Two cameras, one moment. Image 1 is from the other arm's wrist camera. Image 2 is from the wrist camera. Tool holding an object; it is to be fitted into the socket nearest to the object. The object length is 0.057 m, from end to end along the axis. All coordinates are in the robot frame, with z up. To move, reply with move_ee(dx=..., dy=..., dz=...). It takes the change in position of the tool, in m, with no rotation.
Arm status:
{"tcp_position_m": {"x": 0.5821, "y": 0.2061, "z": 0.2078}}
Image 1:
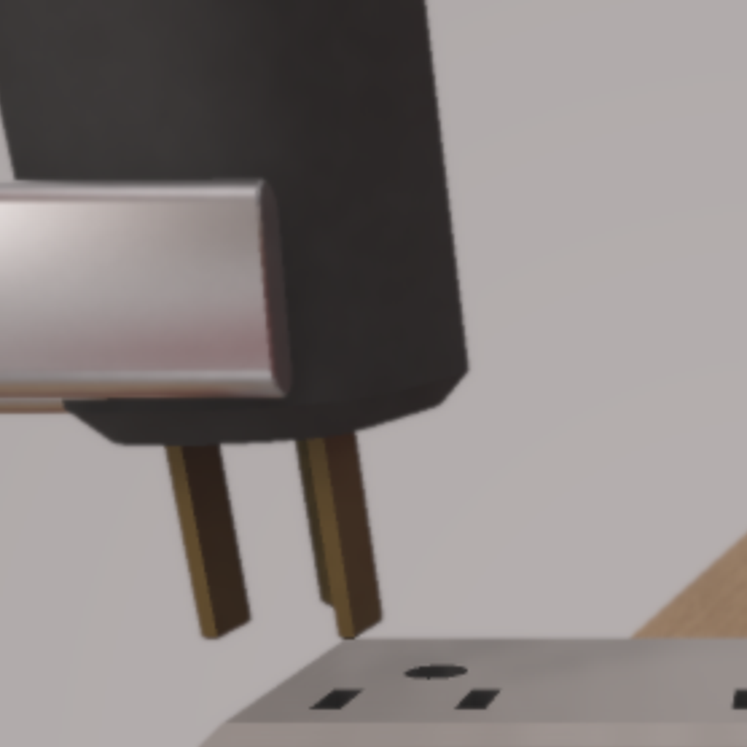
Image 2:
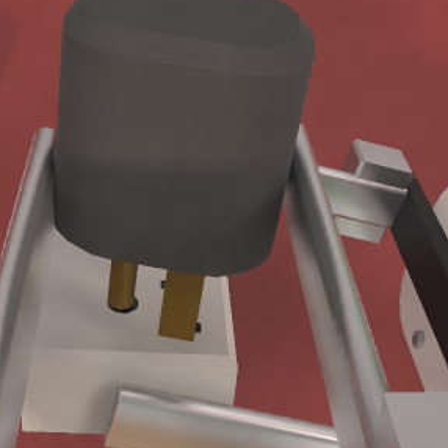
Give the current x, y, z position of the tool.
{"x": 0.5821, "y": 0.2061, "z": 0.2078}
